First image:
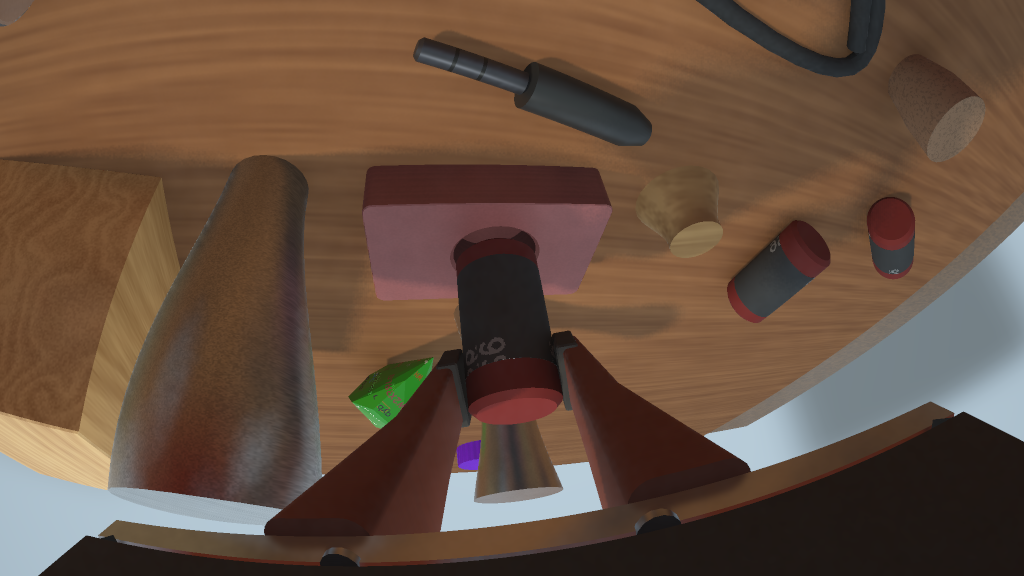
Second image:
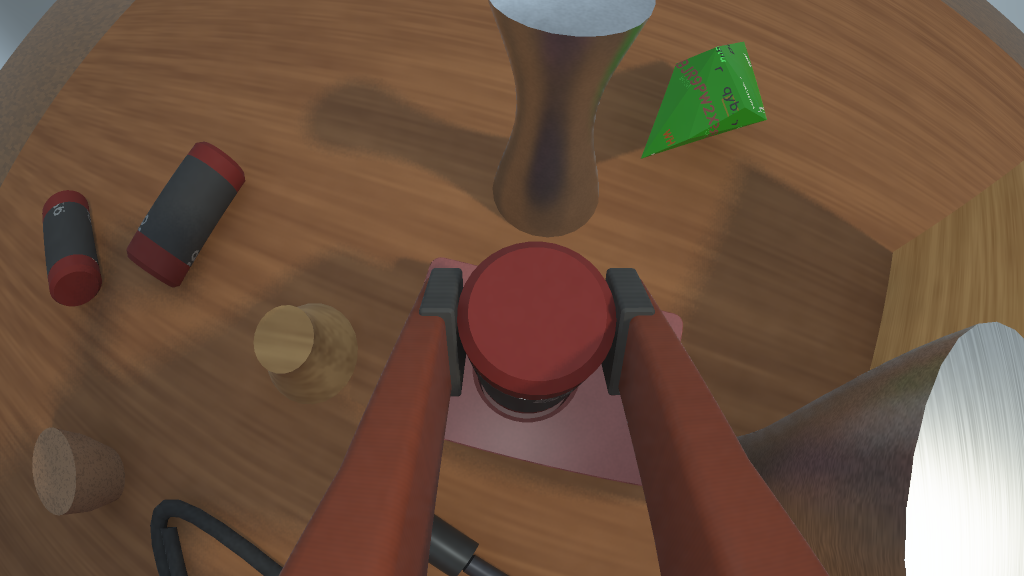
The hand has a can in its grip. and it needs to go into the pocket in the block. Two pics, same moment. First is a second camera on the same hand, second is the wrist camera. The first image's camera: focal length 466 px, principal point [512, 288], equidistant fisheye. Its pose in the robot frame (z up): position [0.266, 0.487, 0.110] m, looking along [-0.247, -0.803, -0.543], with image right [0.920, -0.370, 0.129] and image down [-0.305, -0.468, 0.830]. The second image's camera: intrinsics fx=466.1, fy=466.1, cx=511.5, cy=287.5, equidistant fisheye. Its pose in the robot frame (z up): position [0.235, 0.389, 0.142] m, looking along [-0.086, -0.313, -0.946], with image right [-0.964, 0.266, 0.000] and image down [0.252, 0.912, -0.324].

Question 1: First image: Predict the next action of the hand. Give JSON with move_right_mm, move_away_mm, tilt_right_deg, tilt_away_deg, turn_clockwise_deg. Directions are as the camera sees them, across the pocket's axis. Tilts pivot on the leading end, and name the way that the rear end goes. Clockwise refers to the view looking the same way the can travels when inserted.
{"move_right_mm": 0.0, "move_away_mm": -0.5, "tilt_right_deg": 0, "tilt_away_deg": 0, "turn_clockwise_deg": 0}
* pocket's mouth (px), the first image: [495, 256]
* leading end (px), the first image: [495, 259]
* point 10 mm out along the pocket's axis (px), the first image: [498, 280]
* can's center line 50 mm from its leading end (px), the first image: [515, 403]
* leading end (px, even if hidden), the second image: [527, 365]
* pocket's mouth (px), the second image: [527, 367]
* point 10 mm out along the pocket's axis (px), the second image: [528, 361]
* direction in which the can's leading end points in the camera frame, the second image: [0.00, 0.32, 0.95]
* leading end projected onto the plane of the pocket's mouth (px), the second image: [527, 365]
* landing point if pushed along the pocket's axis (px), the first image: [495, 256]
